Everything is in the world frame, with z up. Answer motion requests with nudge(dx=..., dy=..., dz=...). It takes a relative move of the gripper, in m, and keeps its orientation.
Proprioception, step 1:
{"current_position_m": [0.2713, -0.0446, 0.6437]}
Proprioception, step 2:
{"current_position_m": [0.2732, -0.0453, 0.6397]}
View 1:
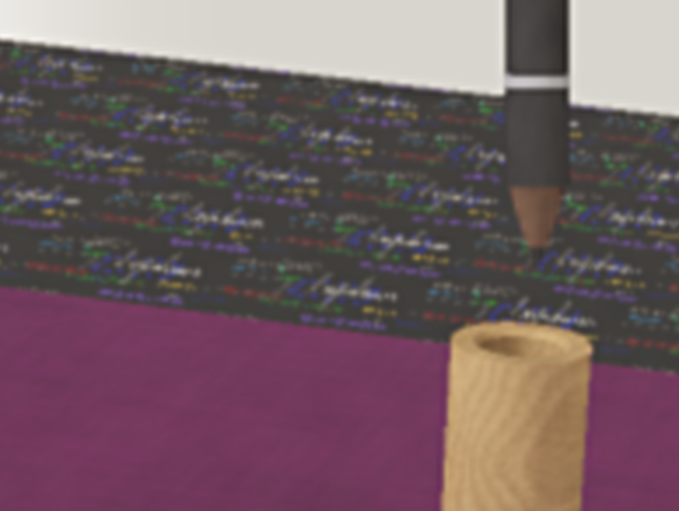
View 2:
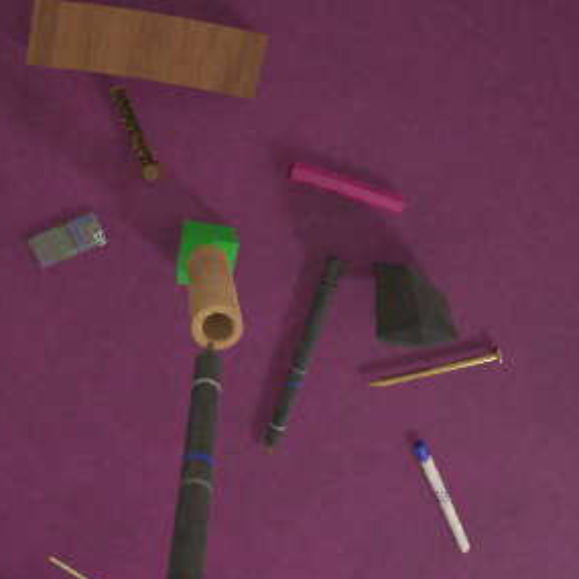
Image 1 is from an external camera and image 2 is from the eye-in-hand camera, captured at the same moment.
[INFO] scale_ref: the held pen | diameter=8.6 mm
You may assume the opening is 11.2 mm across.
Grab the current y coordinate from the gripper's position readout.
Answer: -0.0453 m

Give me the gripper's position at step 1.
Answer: [0.2713, -0.0446, 0.6437]

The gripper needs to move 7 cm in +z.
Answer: nudge(dx=0.0000, dy=0.0000, dz=0.0700)
